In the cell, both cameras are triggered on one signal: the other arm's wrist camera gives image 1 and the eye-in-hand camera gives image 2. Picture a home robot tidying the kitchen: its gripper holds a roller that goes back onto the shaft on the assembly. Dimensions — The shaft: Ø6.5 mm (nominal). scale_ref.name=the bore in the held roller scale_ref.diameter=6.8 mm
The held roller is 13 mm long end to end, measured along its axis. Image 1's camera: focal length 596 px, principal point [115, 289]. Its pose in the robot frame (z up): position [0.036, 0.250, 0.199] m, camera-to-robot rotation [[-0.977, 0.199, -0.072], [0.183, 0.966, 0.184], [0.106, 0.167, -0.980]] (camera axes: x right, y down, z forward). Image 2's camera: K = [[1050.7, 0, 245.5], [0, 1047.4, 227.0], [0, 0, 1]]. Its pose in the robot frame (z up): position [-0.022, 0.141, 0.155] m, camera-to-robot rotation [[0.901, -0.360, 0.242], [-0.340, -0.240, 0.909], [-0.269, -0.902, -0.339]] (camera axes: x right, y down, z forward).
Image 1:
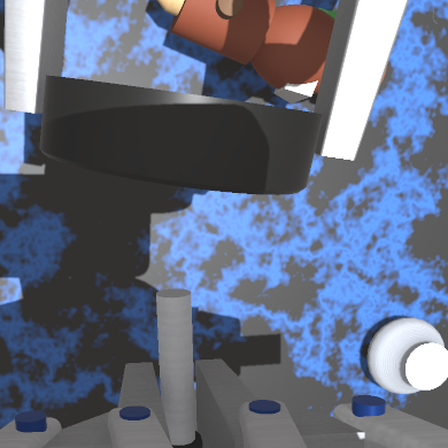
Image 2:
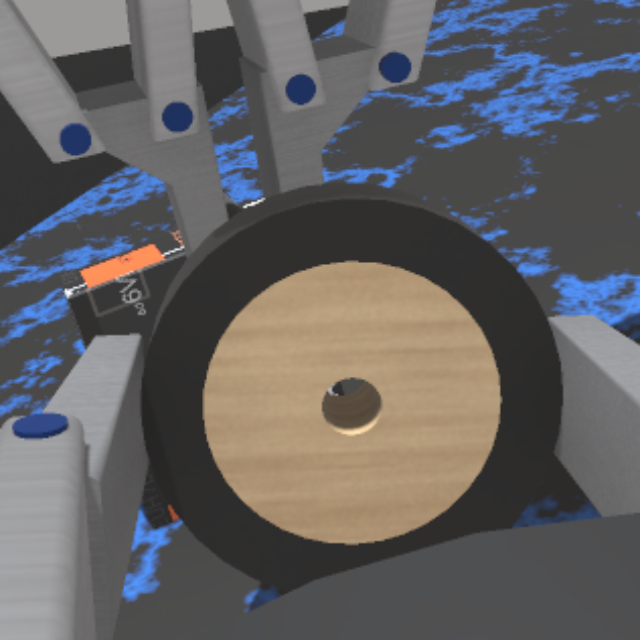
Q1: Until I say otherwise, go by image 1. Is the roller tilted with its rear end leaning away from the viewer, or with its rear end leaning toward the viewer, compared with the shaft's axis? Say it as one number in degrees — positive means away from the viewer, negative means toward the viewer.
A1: -2.8
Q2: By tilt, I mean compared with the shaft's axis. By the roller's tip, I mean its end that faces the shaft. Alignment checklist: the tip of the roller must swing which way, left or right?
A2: right
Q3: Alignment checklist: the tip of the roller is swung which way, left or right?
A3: left
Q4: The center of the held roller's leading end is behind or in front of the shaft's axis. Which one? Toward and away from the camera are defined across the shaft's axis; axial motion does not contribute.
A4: Behind
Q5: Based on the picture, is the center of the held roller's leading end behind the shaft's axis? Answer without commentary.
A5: Yes
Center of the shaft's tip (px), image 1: [173, 293]
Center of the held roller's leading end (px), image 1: [170, 168]
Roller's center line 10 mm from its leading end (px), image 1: [179, 110]
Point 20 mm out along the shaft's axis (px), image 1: [169, 184]
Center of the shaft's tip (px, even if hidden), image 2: [294, 303]
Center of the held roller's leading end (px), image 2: [340, 370]
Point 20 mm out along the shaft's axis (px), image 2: [335, 347]
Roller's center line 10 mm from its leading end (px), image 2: [349, 398]
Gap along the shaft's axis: 23 mm
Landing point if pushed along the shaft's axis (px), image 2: [293, 316]
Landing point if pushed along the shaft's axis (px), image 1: [175, 290]
